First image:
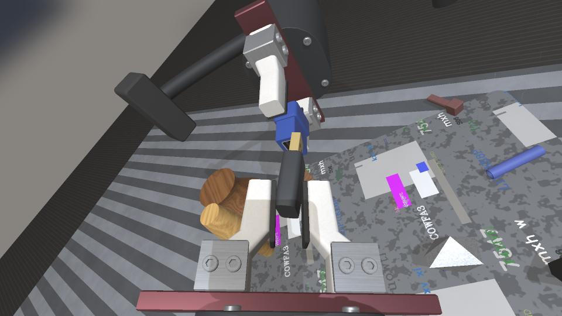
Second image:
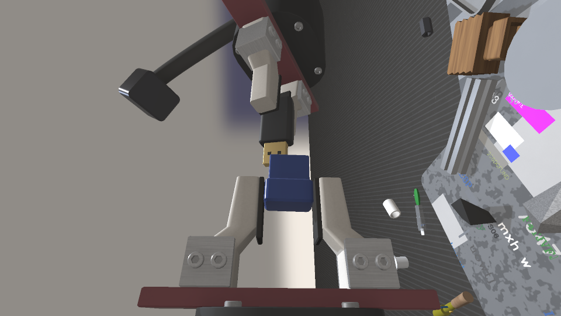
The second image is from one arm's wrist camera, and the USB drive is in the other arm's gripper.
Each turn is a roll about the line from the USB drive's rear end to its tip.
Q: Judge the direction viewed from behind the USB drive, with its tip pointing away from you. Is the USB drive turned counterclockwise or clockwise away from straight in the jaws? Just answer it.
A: counterclockwise

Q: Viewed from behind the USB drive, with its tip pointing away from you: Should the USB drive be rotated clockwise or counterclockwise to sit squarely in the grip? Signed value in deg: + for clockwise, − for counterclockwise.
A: 11

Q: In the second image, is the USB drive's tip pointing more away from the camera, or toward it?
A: toward

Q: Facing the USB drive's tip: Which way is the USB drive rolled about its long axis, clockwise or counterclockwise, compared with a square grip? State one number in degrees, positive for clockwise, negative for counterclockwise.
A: 11

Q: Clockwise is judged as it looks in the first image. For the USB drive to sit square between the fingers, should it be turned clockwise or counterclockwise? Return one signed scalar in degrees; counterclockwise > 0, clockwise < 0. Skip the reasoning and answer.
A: -11
